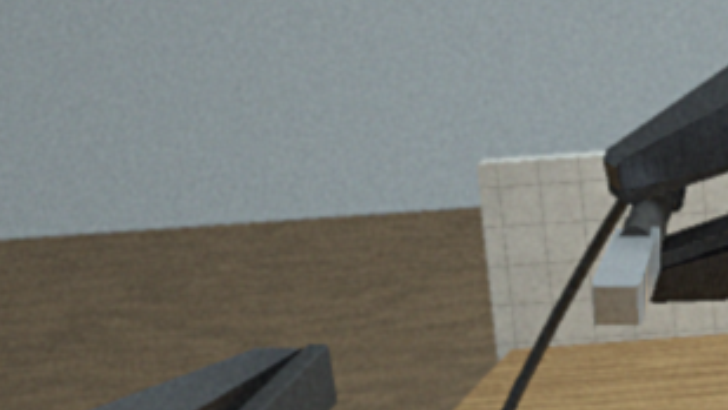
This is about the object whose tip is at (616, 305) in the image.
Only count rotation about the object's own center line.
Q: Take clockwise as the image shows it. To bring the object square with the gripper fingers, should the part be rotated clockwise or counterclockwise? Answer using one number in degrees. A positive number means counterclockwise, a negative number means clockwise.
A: +10
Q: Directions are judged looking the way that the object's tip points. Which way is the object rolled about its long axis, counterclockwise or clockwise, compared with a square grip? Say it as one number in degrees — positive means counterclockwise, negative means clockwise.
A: +10
